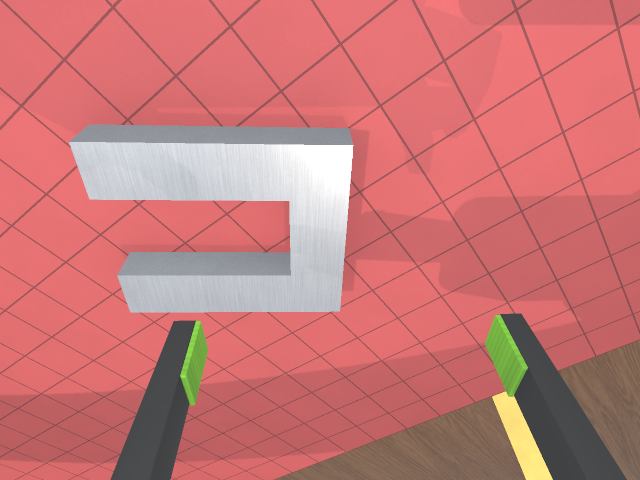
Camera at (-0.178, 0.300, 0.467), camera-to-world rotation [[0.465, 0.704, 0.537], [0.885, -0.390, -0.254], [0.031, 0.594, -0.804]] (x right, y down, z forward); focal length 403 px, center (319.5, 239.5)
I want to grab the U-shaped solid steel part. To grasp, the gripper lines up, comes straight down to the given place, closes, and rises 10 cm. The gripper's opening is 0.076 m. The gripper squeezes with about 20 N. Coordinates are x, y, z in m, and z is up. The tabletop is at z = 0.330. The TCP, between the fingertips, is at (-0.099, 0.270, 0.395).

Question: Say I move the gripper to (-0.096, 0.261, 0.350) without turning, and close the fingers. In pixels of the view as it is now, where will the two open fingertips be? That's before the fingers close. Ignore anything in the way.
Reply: (214, 250) and (421, 247)

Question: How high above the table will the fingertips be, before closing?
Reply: 0.020 m

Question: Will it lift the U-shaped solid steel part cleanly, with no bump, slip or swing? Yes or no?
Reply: No
